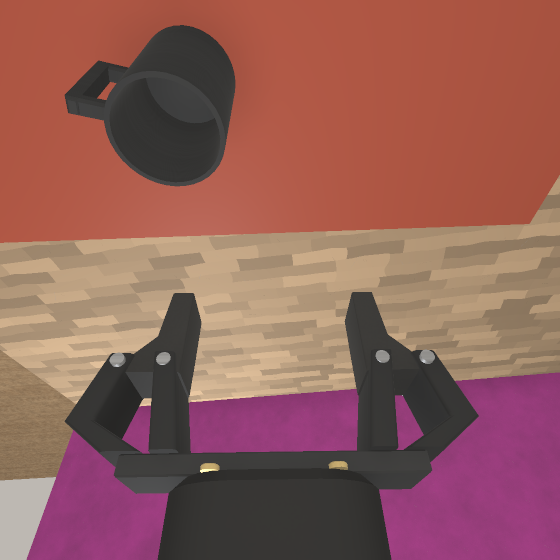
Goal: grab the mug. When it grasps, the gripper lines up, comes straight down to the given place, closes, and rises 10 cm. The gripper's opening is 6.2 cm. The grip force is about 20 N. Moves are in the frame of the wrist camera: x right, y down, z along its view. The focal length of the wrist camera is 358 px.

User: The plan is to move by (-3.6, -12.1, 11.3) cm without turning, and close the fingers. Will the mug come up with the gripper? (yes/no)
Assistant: yes
